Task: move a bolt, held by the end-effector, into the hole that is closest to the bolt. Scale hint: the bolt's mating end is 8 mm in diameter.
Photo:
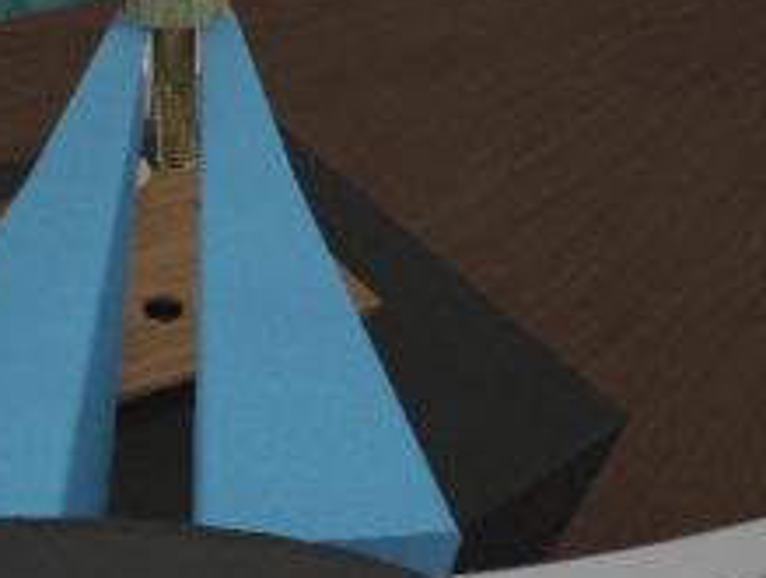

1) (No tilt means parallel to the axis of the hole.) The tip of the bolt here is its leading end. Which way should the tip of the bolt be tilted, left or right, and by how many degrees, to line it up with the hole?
Left, 6 degrees
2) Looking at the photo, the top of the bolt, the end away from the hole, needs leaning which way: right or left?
right
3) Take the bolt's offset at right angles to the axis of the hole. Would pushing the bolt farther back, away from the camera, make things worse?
Yes
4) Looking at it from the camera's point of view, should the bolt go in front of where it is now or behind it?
front
